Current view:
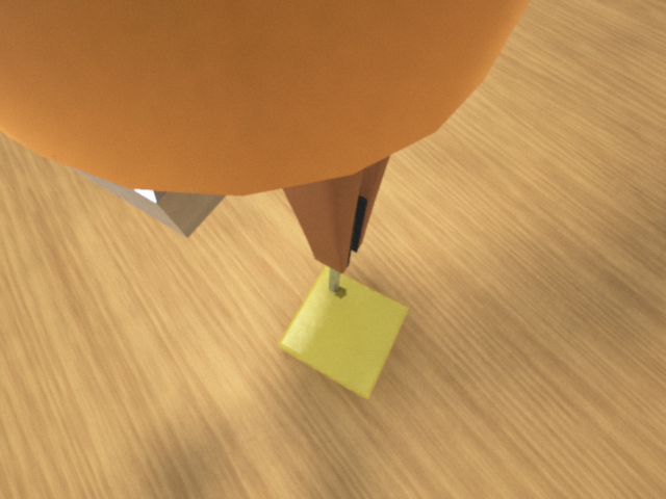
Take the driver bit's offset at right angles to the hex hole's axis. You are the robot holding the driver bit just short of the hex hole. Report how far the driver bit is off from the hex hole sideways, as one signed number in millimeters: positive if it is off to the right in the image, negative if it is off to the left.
-4.0 mm

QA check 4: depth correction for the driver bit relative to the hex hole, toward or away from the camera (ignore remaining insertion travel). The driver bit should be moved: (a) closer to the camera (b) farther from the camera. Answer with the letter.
a

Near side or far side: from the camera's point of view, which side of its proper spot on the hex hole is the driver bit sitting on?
Far side

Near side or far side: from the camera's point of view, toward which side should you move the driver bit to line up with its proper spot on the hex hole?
Near side
